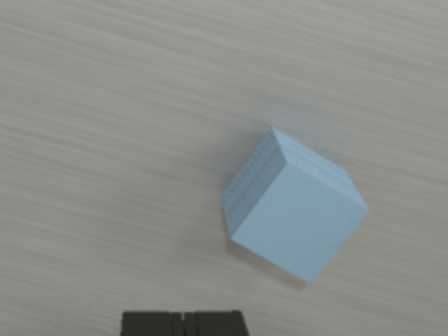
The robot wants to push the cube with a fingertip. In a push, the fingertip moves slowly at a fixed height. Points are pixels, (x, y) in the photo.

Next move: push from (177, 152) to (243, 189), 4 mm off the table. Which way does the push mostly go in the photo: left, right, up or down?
right

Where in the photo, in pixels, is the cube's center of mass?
(290, 203)

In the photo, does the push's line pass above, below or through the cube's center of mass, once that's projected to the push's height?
Below it

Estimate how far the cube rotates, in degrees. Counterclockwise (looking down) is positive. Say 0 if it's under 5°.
21
